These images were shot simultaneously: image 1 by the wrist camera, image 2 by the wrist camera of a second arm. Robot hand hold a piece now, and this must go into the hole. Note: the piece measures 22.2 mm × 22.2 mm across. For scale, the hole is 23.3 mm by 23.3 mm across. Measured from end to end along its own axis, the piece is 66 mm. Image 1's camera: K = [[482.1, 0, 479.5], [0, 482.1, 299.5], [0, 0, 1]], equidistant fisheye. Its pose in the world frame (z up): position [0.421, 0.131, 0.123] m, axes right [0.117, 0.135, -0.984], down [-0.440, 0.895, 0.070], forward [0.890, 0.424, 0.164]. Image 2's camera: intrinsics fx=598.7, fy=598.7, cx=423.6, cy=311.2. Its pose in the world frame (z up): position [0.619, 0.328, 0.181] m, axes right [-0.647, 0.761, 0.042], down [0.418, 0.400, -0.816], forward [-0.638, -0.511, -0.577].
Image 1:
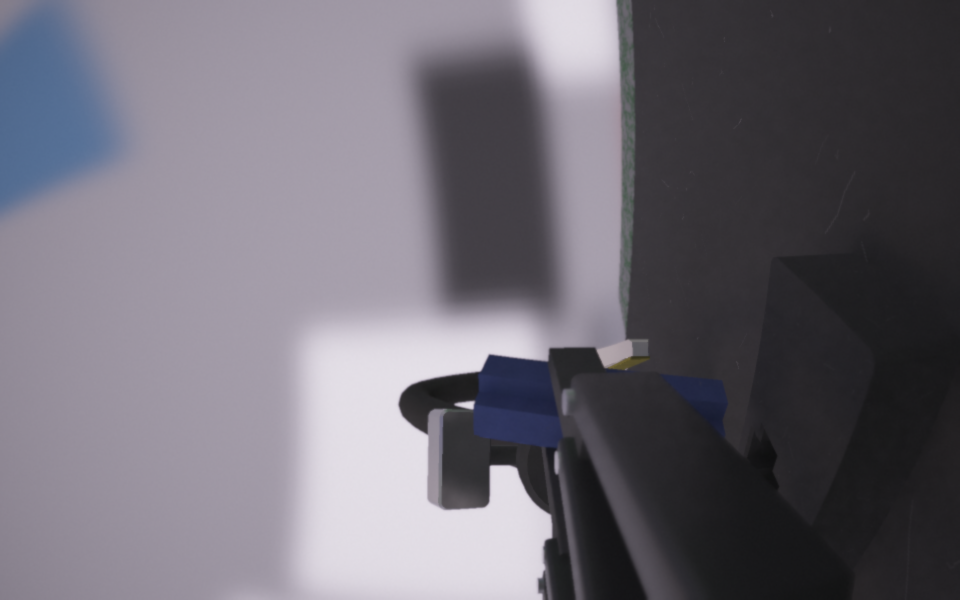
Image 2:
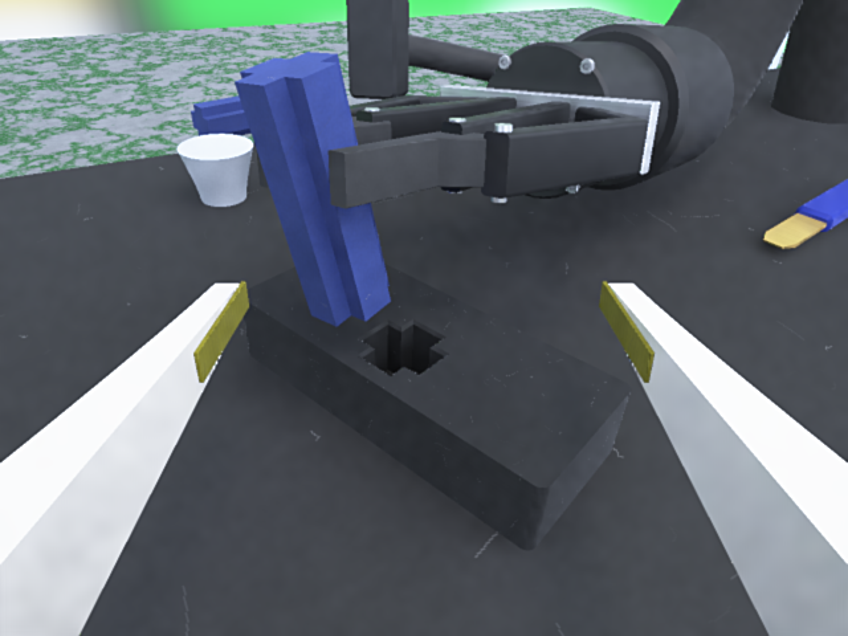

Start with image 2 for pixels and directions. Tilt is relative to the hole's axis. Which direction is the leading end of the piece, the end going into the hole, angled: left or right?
right
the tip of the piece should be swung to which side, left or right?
left
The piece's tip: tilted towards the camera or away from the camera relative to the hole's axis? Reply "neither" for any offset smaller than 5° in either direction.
neither
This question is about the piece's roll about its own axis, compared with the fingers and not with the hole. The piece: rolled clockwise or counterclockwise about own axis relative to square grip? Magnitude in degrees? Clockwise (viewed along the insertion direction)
0°
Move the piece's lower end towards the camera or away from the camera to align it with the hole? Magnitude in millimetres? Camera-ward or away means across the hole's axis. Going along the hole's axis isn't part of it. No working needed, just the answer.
Towards, 3.9 mm
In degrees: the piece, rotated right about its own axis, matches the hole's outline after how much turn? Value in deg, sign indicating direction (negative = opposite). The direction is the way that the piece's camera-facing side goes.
-1
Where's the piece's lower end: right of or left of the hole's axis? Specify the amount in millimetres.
Left, 15.3 mm
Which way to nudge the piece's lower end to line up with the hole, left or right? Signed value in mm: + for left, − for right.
-15.3
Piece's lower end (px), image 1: (714, 423)
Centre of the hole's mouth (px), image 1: (759, 470)
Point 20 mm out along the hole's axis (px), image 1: (695, 479)
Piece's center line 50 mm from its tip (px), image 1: (539, 403)
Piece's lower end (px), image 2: (351, 300)
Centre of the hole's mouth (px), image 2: (402, 346)
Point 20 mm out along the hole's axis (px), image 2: (404, 291)
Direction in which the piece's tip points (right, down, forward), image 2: [0.15, 0.79, 0.60]
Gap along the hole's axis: 14.3 mm
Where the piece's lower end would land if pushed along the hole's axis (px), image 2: (352, 338)
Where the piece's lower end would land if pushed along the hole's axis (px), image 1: (760, 417)
